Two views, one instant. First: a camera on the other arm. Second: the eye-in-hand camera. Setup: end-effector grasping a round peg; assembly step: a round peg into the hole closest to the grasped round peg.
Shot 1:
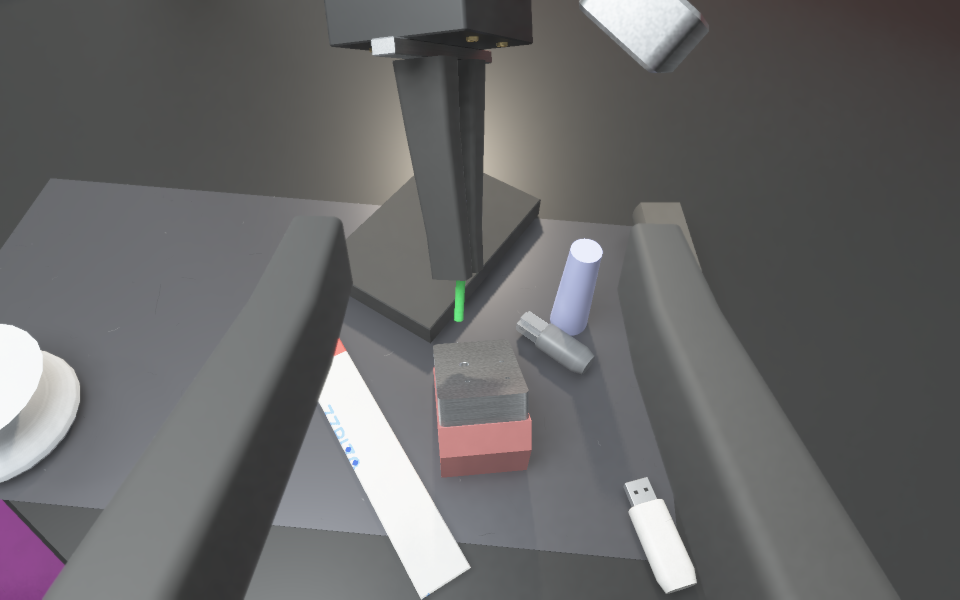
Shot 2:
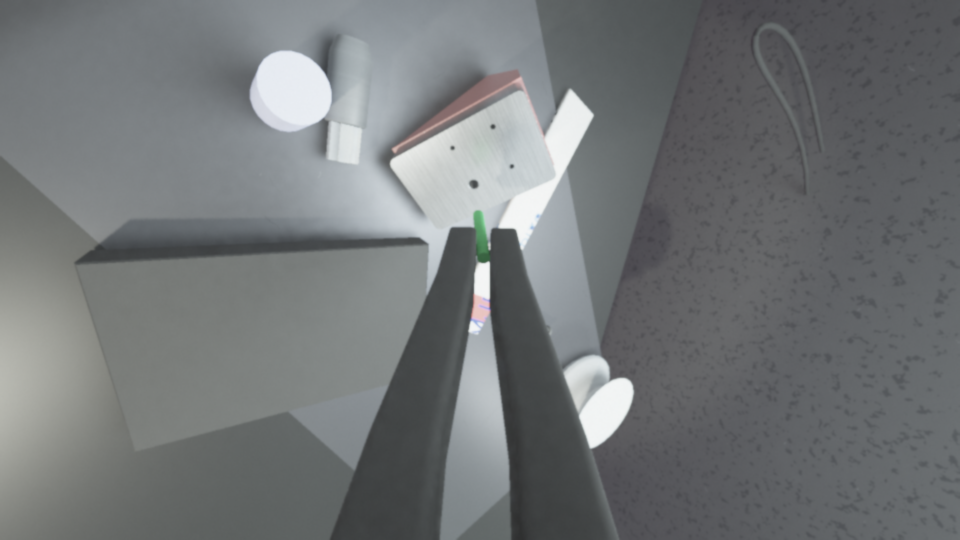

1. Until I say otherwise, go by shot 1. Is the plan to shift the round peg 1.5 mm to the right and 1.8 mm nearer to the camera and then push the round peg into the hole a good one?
Not yet. That move goes the wrong way. Tilt the round peg's rear end 5° to the left and 6° further from the camera, pivoting on its tip. Shift the round peg 1.5 mm to the right and 1.8 mm further from the camera. Then guide it straight in.
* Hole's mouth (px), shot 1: (463, 364)
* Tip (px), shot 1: (458, 319)
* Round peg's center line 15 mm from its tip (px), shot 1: (460, 291)
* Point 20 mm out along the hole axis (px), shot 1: (462, 327)
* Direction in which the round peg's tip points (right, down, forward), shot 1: [-0.06, 0.91, 0.42]
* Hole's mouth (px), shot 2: (473, 184)
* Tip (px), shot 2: (478, 214)
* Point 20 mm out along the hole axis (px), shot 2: (472, 207)
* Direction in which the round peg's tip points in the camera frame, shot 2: [-0.06, -0.56, 0.83]
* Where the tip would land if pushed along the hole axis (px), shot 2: (478, 185)
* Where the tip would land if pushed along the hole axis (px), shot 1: (461, 366)
